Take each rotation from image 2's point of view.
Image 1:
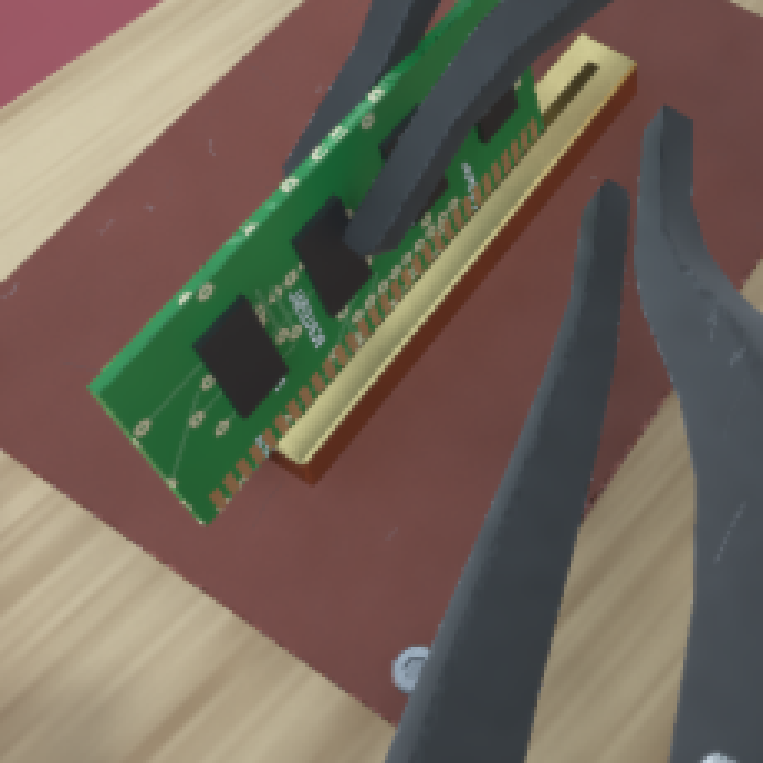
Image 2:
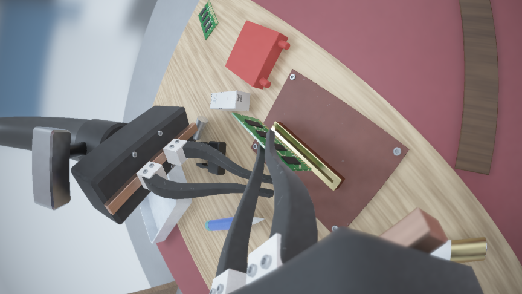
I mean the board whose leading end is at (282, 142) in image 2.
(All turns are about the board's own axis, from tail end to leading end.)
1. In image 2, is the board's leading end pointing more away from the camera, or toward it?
away
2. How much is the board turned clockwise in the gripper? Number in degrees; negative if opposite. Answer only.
-10
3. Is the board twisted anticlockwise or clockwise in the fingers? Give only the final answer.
anticlockwise
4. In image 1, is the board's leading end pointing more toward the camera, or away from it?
away
